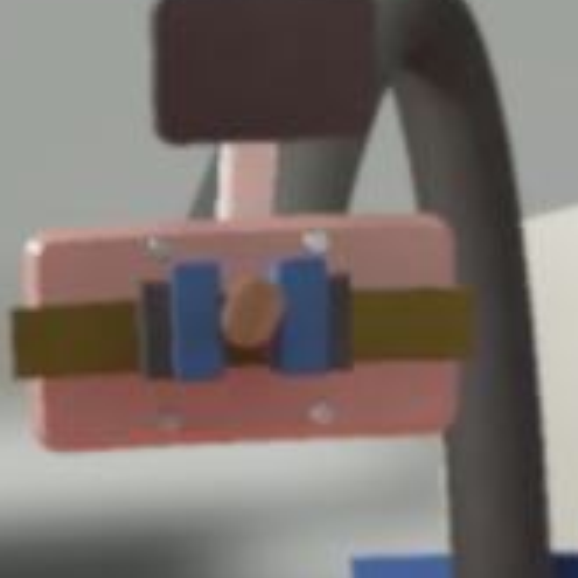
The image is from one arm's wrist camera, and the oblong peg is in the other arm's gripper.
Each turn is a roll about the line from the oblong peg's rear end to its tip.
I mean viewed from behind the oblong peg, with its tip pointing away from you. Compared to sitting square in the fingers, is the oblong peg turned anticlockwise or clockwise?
Anticlockwise
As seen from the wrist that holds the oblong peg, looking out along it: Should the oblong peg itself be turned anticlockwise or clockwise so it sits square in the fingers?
Clockwise
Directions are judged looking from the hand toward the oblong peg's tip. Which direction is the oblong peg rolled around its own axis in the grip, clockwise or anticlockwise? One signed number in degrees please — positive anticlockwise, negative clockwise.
25
